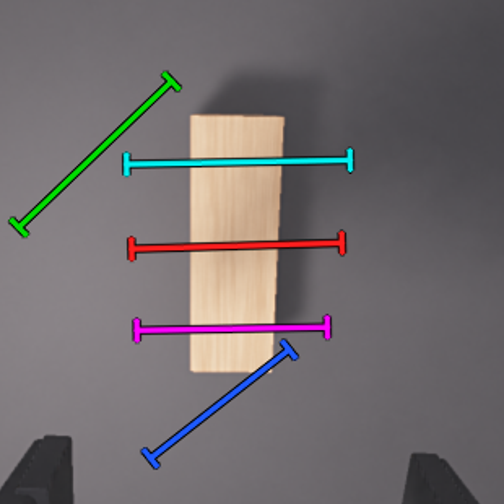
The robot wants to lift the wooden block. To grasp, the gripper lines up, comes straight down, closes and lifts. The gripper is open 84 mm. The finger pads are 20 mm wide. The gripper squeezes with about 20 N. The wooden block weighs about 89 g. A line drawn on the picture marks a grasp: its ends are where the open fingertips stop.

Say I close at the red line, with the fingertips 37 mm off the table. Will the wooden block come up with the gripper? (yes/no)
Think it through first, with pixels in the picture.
Open fingertips: (131, 248) and (342, 242)
Way in: clear.
The fingers overlap it by 7 mm from their tips.
Width at the pads: 34 mm
Once gripped, the pads press on it head-on.
Weight: about 89 g
Center of mass: (233, 241), 1 mm horizontally from the middle of where it's gripped
The pads can hold that.
Answer: yes
